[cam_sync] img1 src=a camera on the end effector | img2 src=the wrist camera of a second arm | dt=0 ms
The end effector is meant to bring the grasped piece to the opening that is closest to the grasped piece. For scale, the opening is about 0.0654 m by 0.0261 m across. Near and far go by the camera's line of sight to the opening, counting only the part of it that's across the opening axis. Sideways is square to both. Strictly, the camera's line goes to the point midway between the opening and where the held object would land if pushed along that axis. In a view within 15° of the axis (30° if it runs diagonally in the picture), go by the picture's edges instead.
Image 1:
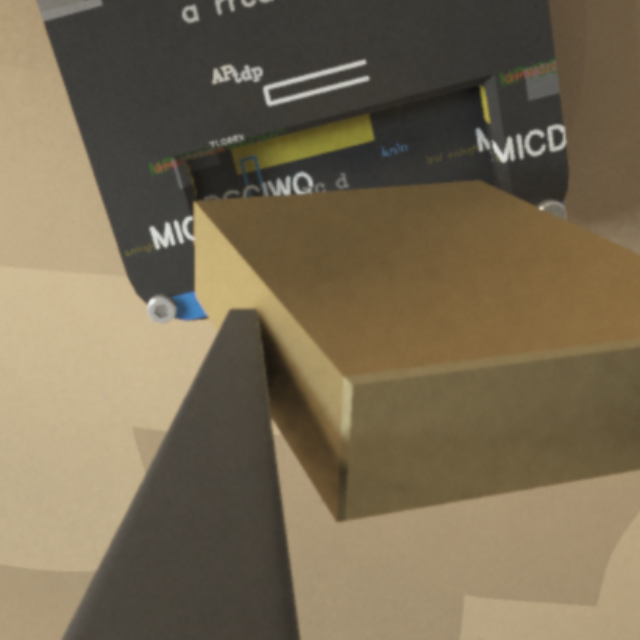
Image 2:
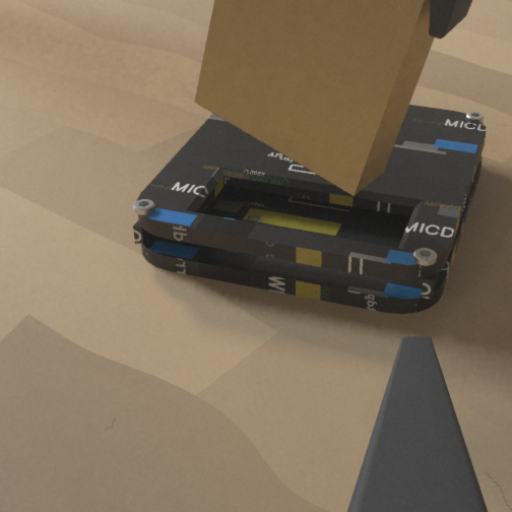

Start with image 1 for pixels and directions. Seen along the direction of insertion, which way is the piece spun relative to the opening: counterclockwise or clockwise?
It's spun clockwise.
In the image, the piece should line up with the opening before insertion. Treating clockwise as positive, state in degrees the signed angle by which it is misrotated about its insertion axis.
+15°
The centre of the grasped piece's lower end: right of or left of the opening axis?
left
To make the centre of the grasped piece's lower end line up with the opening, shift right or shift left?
right
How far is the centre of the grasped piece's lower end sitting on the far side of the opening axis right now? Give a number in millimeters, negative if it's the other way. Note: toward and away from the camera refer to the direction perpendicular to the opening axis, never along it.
+2
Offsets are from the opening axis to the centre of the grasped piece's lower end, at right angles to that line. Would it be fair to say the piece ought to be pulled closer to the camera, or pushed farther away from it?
pulled
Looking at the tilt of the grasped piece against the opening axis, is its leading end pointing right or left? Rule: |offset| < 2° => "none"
left
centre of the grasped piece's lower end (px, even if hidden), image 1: (339, 235)
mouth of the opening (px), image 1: (346, 182)
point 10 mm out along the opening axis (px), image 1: (352, 195)
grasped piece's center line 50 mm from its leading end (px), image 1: (470, 340)
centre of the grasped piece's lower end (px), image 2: (288, 138)
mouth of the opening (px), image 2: (305, 205)
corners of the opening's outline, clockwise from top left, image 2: (223, 170), (415, 202), (397, 244), (194, 208)
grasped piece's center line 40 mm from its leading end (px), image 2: (322, 17)
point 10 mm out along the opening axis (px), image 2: (306, 177)
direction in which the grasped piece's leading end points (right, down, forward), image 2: [-0.25, 0.72, 0.65]
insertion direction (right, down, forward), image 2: [-0.02, 0.81, 0.59]
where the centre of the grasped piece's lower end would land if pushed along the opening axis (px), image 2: (288, 206)
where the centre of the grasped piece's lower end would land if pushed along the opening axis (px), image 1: (326, 199)
